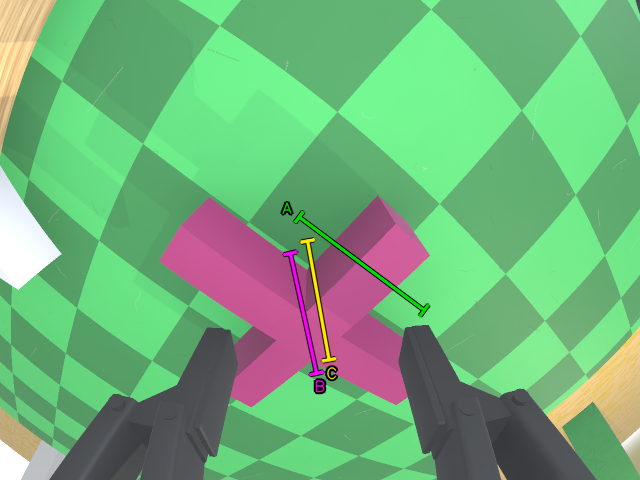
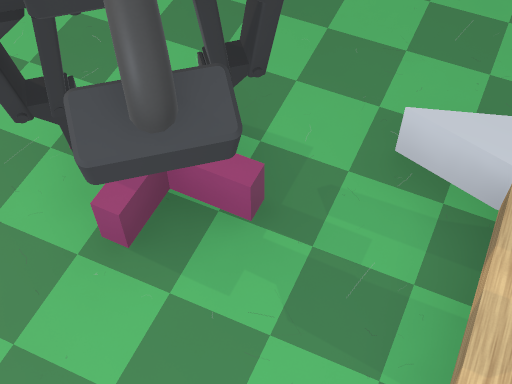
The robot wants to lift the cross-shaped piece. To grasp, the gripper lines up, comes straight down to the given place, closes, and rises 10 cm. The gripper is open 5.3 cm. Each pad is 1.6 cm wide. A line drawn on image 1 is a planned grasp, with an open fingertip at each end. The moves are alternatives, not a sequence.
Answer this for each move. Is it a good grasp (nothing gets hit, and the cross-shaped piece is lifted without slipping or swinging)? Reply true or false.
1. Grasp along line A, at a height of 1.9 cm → true
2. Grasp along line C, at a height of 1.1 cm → true
